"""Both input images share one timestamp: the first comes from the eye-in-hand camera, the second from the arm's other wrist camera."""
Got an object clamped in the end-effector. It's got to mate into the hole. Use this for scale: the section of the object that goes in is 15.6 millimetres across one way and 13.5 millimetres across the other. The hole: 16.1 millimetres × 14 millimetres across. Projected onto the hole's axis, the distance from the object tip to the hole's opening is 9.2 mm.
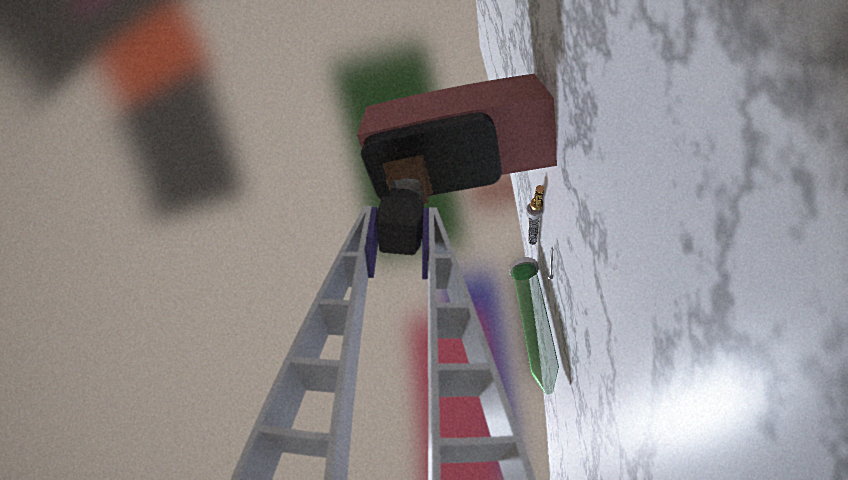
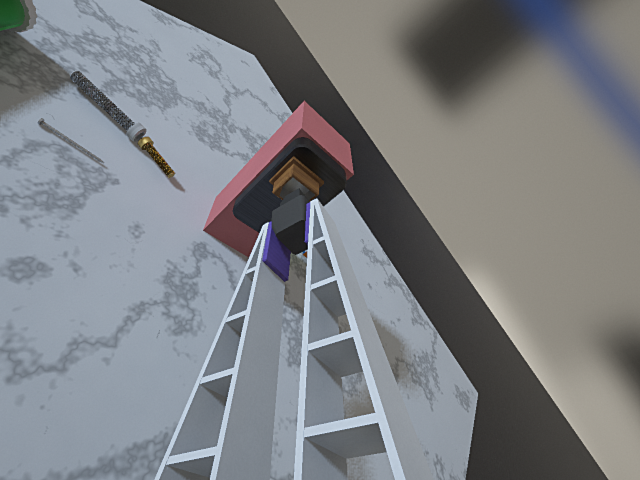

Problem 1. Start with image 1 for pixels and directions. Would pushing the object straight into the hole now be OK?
No. Tilt the object's rear end 5 degrees right, pivoting on its leading end. Turn it 15 degrees counterclockwise, as seen from its rear end. Move the object 1 mm right and 1 mm farther from the camera. Then guide it straight in.
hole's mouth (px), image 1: (407, 192)
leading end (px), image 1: (405, 202)
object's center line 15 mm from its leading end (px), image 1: (401, 222)
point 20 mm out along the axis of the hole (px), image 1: (406, 217)
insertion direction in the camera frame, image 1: [0.00, -0.68, 0.73]
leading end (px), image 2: (296, 204)
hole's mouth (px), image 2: (295, 194)
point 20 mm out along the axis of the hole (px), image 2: (293, 217)
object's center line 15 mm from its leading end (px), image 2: (297, 222)
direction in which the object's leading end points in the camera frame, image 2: [-0.09, -0.66, 0.74]
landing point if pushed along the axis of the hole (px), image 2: (297, 194)
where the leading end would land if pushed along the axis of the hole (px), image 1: (406, 191)
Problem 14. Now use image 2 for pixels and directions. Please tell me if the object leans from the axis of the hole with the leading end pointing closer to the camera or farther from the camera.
farther
